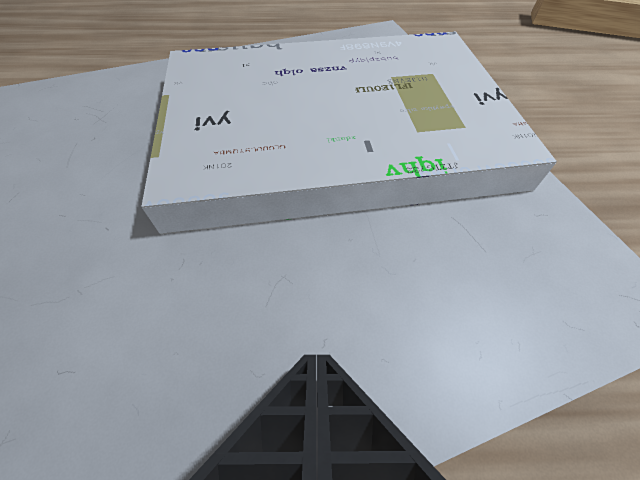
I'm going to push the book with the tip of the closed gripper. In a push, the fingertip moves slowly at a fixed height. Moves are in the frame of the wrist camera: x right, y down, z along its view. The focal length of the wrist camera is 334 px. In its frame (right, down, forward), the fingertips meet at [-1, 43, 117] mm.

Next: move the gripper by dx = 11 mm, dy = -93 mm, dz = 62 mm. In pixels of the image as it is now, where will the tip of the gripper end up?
[338, 148]

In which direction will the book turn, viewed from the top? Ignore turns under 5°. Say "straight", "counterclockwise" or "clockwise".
straight
